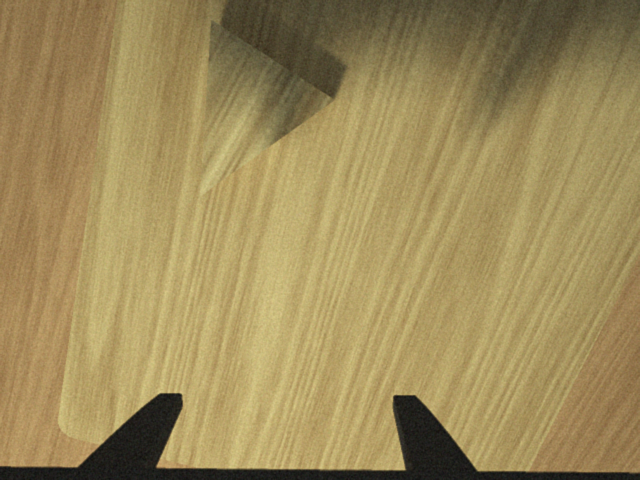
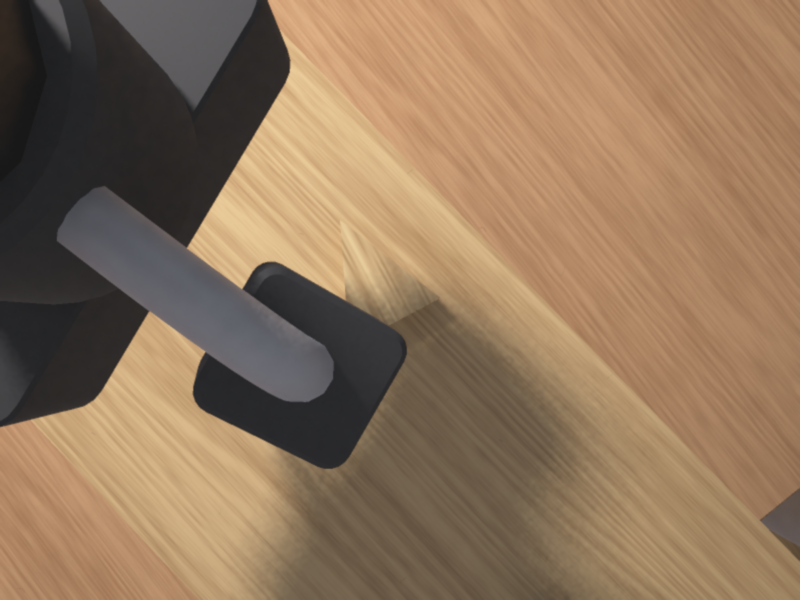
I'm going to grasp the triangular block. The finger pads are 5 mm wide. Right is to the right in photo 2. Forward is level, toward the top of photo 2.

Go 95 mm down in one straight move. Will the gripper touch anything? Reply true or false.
true
